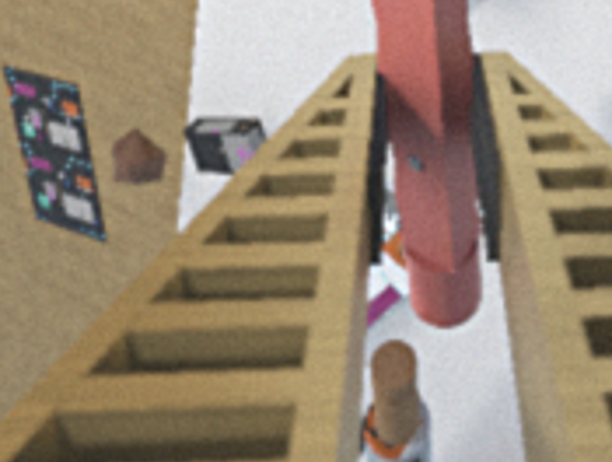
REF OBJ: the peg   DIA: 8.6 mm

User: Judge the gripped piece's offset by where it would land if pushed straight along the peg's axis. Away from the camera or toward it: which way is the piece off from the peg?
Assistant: away
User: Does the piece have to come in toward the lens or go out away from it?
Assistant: in
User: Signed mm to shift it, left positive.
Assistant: 10 mm
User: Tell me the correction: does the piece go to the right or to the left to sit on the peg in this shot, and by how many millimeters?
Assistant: To the left, 10 millimeters
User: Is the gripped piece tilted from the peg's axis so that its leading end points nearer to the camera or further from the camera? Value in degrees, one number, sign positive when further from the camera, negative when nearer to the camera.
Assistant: -1
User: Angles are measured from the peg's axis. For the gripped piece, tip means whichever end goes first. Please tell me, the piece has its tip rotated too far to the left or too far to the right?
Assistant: Too far to the right.
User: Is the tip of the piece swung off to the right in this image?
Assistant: Yes.
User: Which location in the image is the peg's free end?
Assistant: (393, 363)
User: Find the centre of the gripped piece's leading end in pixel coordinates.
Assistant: (446, 294)
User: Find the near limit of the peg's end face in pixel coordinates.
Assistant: (393, 387)
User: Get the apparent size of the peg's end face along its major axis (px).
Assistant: 50
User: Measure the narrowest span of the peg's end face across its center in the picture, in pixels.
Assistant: 47
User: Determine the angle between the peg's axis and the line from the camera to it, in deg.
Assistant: 28
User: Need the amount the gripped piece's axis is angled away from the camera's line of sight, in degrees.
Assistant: 33
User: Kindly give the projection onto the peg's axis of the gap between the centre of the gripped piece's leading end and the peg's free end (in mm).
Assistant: 3
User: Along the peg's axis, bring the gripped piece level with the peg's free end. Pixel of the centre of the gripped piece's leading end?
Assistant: (446, 304)
